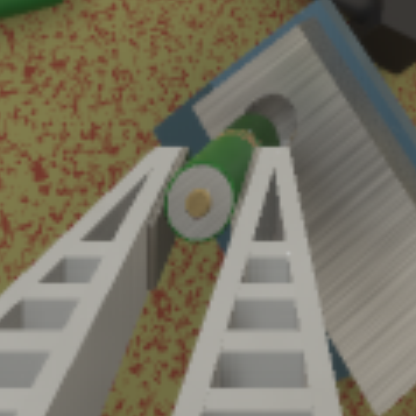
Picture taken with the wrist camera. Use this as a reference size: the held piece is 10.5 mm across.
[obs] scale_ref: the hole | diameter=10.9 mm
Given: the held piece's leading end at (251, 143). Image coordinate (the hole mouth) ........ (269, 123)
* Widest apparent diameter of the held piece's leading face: 59 px
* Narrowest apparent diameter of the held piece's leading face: 52 px
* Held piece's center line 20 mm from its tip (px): (231, 165)
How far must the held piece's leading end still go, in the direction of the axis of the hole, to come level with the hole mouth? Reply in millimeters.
Can't tell exactly from nearly end-on: about 10 to 33 mm. A look from the side would settle it.
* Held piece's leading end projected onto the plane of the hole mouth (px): (269, 123)
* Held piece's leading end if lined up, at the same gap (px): (252, 142)
